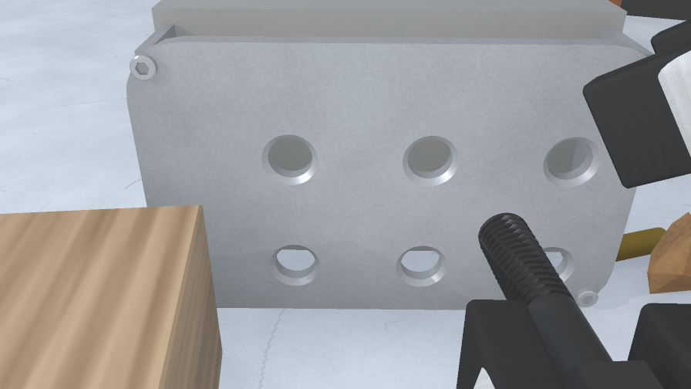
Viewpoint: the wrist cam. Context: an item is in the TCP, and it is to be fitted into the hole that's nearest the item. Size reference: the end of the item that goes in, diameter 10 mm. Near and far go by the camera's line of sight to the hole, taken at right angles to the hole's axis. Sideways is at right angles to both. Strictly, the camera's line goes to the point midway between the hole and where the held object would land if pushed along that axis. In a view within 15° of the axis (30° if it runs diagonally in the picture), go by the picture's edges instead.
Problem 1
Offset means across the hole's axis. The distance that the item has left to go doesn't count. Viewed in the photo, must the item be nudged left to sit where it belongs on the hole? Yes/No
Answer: Yes
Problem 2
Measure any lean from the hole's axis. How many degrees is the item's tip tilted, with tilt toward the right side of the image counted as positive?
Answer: -5°
